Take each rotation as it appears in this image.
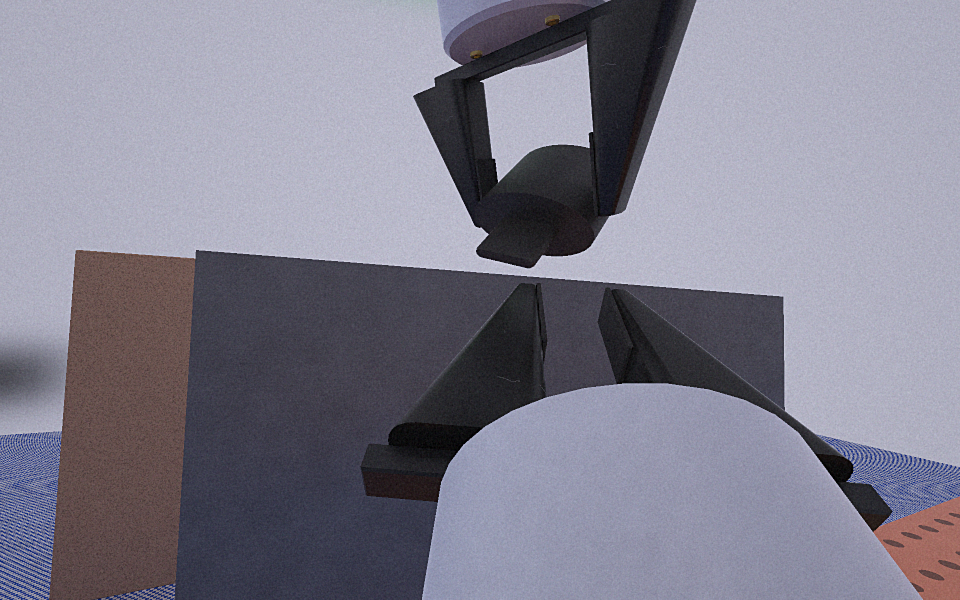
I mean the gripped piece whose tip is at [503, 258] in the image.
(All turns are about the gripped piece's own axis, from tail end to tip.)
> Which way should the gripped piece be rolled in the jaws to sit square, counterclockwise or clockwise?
counterclockwise
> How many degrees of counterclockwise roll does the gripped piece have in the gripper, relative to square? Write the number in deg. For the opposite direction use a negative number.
-16
